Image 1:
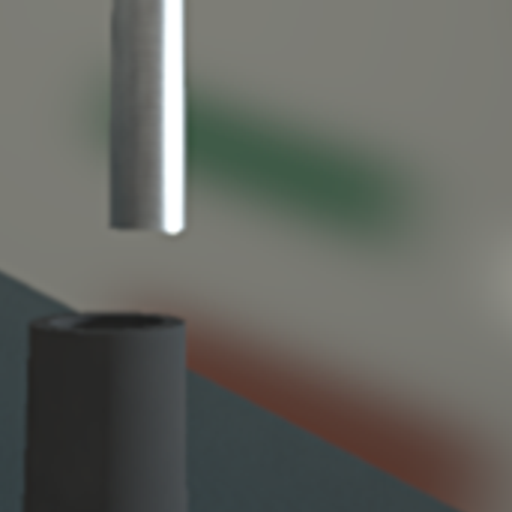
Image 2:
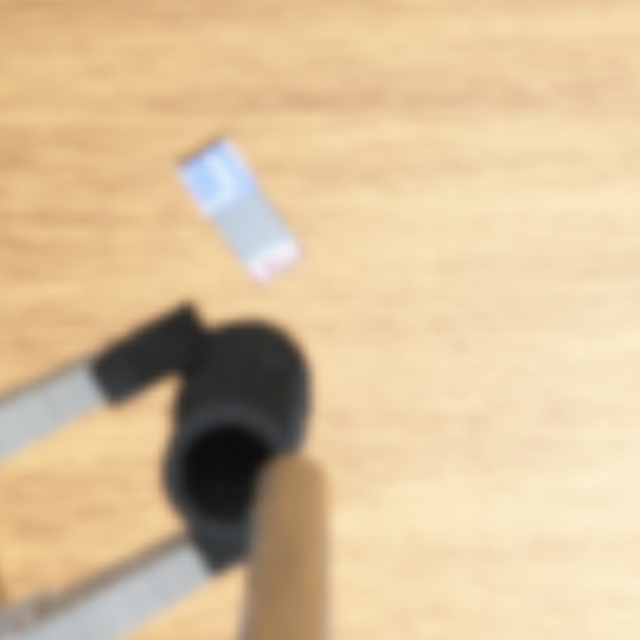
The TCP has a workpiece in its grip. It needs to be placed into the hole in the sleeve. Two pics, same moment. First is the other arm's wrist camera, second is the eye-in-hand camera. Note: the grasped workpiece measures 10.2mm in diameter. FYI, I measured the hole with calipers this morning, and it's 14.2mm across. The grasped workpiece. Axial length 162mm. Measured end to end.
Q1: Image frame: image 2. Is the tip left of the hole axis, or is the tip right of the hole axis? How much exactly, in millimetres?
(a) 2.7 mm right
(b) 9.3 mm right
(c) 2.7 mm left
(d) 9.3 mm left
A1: b
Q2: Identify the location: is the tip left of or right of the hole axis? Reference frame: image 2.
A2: Right
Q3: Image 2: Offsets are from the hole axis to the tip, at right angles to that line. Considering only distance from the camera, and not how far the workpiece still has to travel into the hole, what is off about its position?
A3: It is too close to the camera
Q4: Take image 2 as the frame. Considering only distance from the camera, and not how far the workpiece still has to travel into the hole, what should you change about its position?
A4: Move it farther from the camera
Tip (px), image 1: (146, 228)
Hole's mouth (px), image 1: (107, 321)
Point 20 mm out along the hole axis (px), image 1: (109, 154)
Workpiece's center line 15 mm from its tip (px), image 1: (146, 116)
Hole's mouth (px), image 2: (228, 473)
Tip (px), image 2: (295, 493)
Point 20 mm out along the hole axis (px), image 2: (219, 516)
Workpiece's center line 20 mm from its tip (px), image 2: (291, 540)
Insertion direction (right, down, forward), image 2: [0.02, 0.00, 1.00]
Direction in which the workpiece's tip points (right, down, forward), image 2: [0.02, 0.00, 1.00]
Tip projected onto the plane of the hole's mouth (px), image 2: (297, 470)
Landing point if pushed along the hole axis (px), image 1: (145, 312)
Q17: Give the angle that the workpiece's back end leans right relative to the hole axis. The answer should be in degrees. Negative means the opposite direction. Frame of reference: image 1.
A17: 0
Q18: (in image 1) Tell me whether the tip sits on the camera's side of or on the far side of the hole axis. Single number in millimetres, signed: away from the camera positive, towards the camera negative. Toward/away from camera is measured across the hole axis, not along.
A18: +8.1
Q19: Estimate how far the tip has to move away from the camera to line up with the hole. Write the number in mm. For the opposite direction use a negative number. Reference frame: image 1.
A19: -8.1
